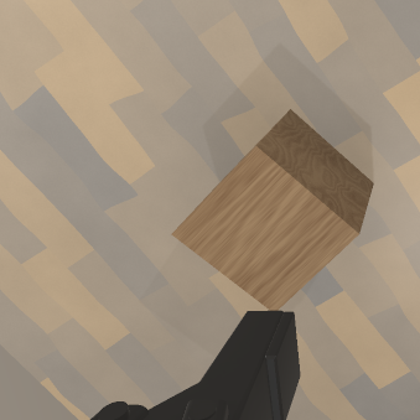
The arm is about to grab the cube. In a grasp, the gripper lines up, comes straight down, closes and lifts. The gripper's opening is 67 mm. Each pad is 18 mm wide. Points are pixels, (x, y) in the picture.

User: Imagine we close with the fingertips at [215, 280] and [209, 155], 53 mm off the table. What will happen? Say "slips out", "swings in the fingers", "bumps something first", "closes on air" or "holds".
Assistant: slips out
